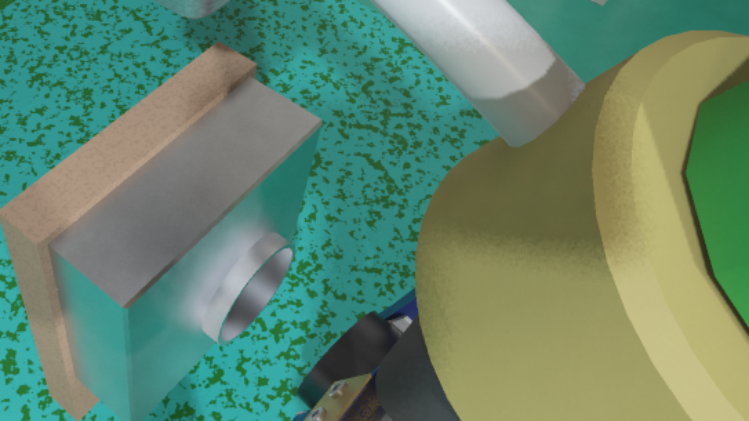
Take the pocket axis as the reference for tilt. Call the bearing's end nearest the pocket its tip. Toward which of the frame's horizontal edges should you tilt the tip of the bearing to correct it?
Toward the bottom edge
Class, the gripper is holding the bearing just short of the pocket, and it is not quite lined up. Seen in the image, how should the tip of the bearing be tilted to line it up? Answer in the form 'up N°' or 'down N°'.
down 7°
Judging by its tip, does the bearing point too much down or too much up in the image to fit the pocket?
up
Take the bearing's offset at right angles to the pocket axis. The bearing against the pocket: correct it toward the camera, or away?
toward the camera
